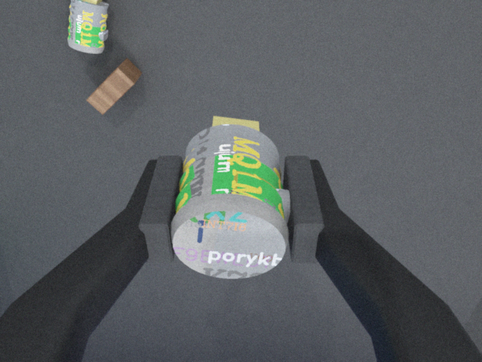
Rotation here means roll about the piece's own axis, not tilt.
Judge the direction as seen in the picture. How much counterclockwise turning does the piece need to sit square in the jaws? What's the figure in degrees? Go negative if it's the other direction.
+8
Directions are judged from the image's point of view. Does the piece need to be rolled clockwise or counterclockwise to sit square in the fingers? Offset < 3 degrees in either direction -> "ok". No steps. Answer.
Counterclockwise
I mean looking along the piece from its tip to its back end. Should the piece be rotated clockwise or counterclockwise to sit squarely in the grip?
Clockwise
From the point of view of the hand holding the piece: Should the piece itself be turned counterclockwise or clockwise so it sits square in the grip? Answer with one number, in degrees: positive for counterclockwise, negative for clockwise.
+8
